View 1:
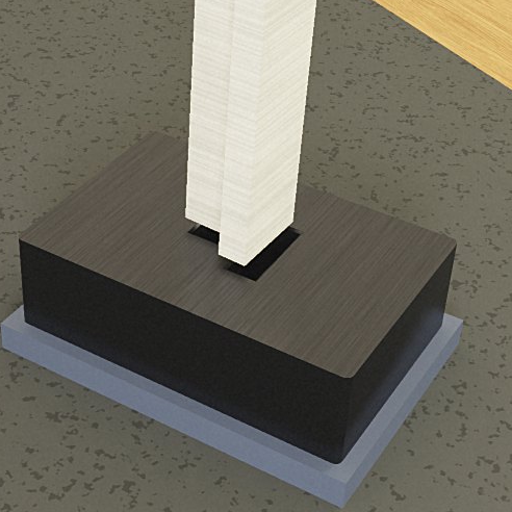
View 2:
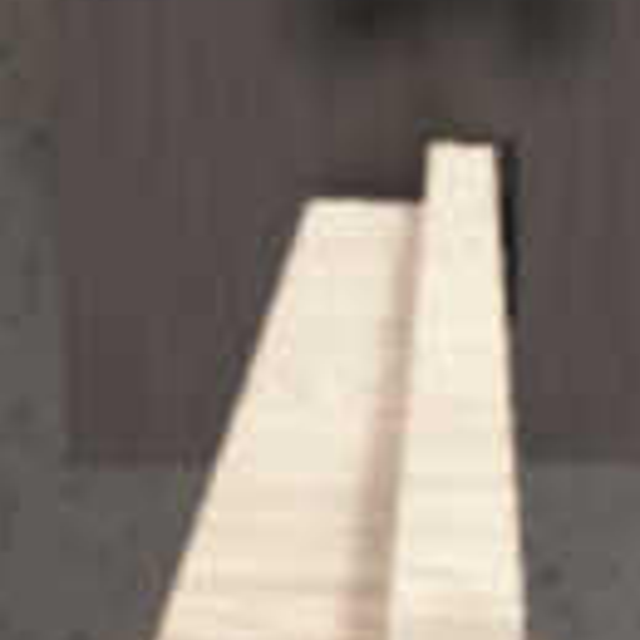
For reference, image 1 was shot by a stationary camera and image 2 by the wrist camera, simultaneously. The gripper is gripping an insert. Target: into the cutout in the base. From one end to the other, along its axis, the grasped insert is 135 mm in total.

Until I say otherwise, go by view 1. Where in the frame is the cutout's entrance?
(238, 239)
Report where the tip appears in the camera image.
(231, 226)
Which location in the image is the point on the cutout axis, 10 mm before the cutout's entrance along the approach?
(239, 218)
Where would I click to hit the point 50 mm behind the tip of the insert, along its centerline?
(238, 117)
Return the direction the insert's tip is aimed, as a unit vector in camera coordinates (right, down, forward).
[-0.04, 0.80, 0.60]
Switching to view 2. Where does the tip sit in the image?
(399, 233)
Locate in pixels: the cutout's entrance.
(422, 231)
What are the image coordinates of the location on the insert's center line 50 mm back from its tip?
(382, 354)
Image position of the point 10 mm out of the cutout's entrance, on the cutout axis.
(419, 251)
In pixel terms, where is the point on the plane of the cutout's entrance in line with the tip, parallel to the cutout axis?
(401, 225)
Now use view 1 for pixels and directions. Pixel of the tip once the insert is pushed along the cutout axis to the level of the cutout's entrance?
(230, 234)
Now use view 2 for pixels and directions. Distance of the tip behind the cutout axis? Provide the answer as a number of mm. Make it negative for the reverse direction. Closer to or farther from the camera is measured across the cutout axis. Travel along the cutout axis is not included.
-0.5
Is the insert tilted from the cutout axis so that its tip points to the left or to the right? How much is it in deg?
Left, 1°
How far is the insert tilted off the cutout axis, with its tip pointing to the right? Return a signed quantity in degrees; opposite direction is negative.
-1
